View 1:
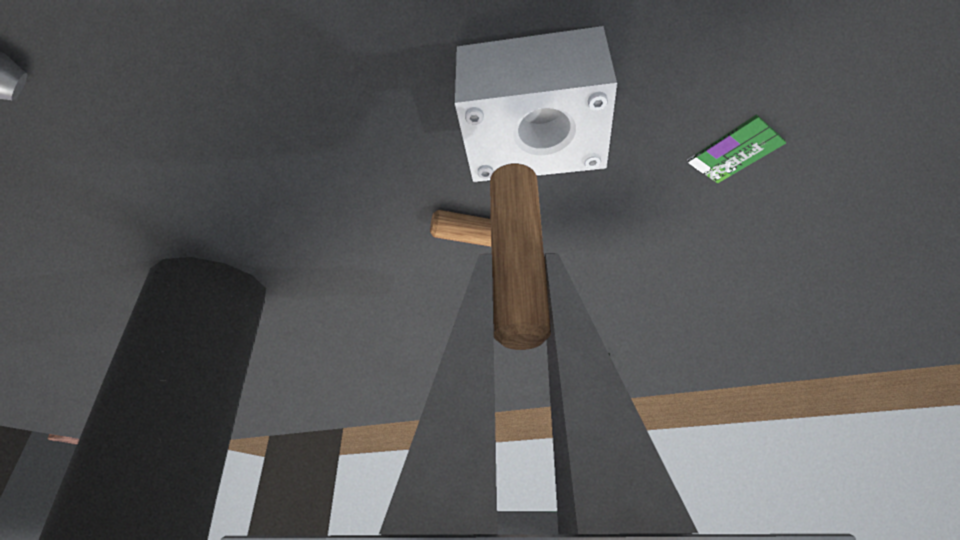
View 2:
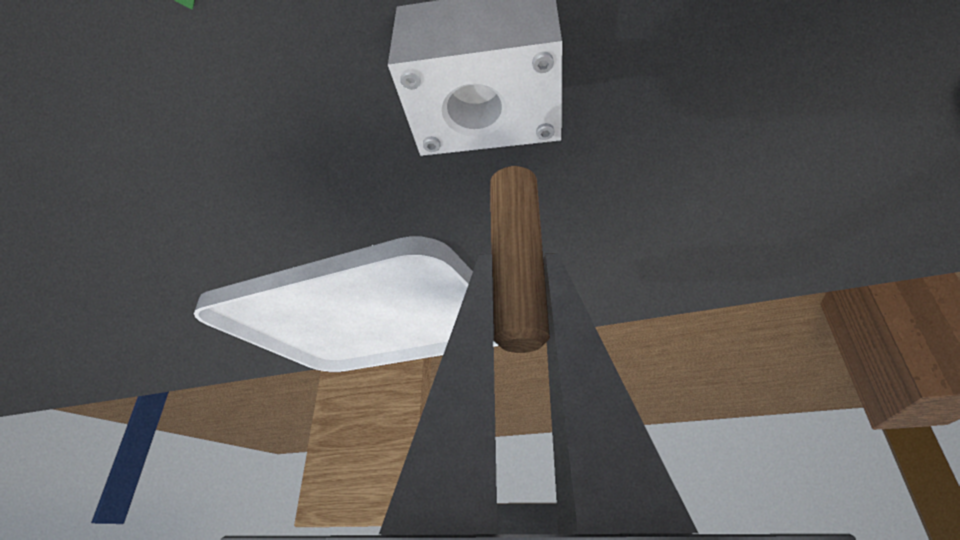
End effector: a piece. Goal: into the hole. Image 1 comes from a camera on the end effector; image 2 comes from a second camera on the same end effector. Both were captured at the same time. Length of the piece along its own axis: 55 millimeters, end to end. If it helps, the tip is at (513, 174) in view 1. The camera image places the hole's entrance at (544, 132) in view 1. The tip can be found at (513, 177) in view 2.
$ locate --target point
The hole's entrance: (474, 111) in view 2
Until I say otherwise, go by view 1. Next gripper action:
Move the piece 11.2 mm to the right and 6.8 mm further from the camera. Then guide it straight in.
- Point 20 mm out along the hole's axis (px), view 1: (549, 176)
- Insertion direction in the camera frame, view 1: [0.00, -0.86, 0.51]
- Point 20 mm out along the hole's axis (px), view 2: (474, 156)
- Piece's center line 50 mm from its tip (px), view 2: (520, 326)
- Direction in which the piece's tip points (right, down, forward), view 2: [0.00, -0.87, 0.50]
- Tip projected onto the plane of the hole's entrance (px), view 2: (510, 123)
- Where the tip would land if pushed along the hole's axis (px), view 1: (510, 121)
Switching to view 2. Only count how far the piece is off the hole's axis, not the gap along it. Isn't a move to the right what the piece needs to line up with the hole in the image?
No
